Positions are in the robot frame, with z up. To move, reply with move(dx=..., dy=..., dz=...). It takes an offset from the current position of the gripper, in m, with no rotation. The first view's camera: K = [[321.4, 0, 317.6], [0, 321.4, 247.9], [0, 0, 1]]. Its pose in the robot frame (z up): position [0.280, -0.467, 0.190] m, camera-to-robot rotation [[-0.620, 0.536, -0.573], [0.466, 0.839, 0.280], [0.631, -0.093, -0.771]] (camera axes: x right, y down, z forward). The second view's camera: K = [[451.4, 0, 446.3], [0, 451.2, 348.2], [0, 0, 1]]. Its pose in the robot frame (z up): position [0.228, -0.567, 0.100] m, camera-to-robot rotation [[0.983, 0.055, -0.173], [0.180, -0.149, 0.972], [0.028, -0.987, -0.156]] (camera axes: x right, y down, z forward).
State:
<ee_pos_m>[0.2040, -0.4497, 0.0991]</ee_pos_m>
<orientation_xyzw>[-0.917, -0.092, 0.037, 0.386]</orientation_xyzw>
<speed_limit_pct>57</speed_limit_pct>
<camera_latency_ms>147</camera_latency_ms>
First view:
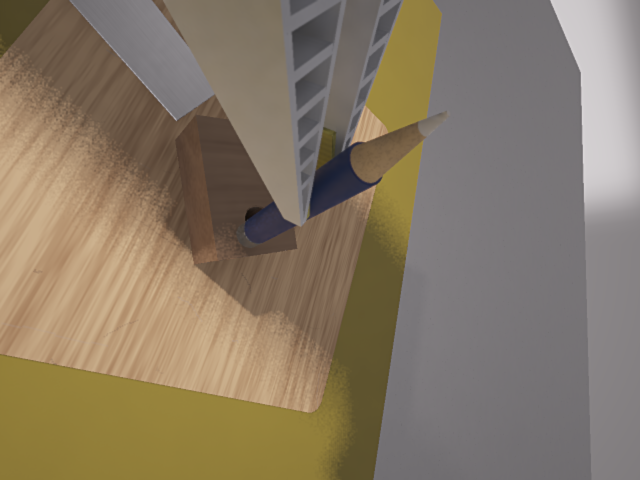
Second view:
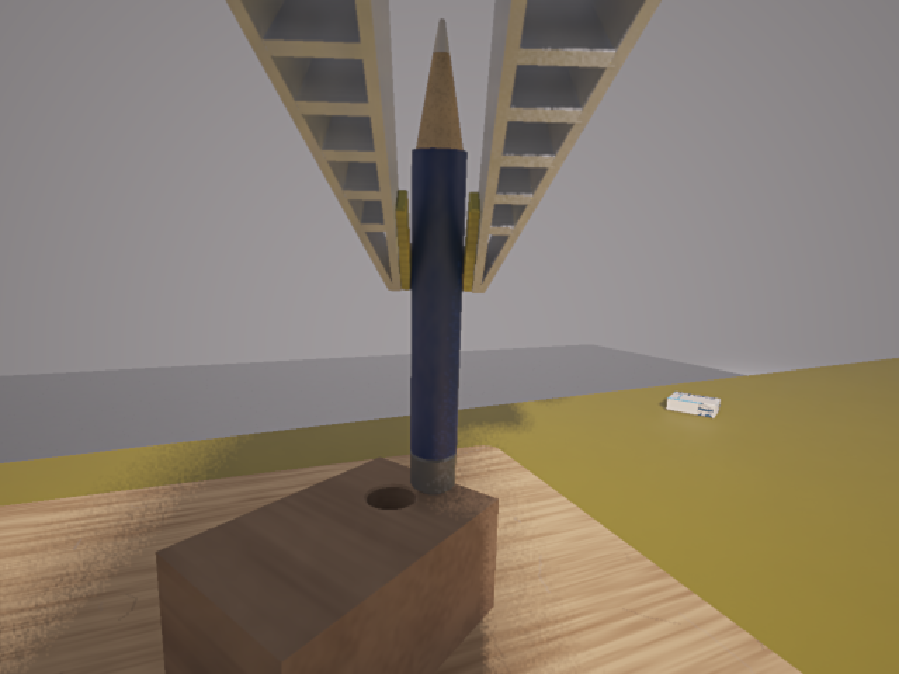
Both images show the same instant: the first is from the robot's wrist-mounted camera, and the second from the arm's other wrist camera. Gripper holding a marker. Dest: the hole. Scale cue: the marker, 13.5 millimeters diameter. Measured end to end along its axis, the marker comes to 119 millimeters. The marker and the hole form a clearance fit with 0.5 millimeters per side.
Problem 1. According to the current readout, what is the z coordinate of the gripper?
0.0991
